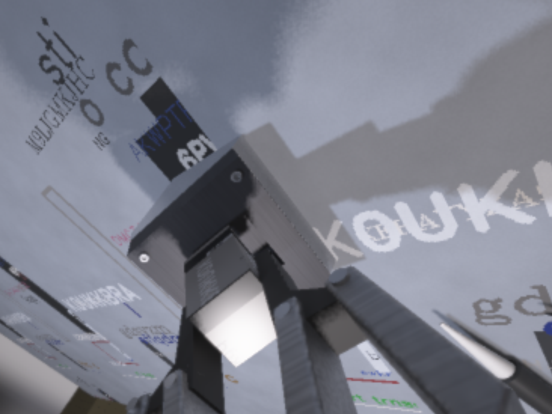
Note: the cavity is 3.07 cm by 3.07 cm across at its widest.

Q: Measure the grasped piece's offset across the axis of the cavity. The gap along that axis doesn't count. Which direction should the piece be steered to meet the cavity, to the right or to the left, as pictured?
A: It should be steered to the right.

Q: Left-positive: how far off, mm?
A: 6.7 mm

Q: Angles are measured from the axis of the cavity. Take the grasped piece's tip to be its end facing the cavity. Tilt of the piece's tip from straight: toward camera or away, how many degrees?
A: Away, 5.8°

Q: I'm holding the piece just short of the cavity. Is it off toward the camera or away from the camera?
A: It's off toward the camera.
